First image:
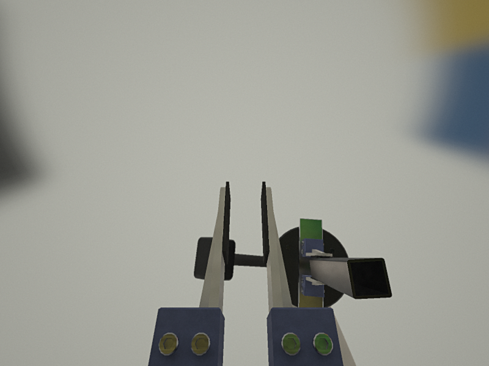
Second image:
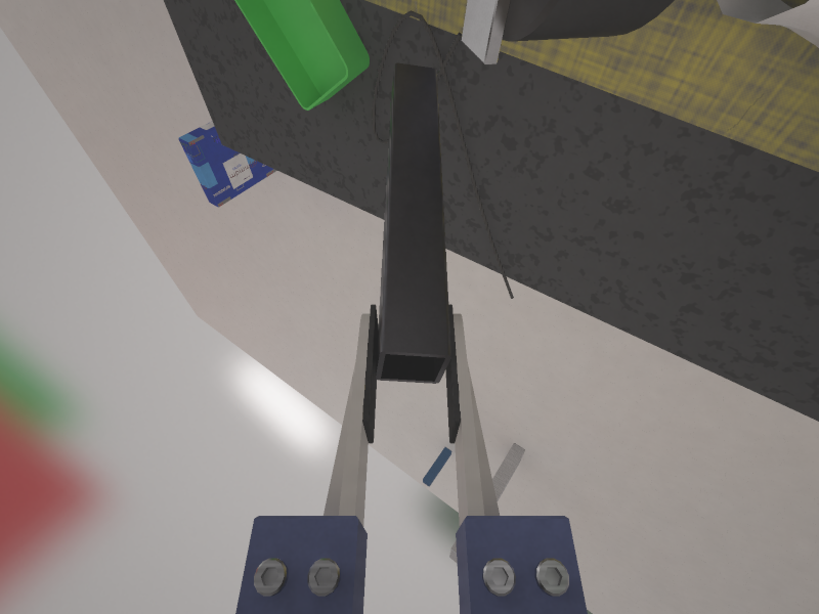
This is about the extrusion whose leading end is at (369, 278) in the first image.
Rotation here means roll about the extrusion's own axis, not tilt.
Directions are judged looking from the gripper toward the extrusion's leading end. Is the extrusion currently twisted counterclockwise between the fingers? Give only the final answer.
No
